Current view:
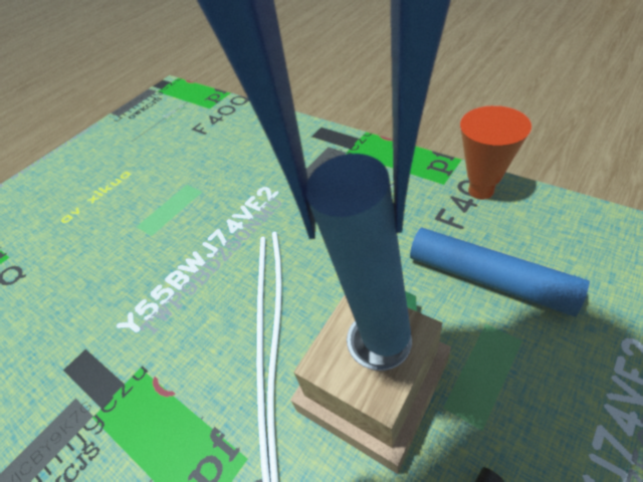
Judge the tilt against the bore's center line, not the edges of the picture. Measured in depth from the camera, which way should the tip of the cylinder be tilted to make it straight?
Toward the camera
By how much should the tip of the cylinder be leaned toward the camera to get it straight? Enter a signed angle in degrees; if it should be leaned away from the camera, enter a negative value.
5°
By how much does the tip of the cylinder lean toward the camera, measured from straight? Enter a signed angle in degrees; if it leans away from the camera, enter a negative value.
-5°
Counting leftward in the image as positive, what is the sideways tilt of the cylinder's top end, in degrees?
5°
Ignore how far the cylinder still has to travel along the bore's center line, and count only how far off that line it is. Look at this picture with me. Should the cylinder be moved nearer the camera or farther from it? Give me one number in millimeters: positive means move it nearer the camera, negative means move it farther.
-1.5 mm
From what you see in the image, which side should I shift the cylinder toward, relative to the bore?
The left
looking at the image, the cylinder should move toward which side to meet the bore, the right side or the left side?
the left side
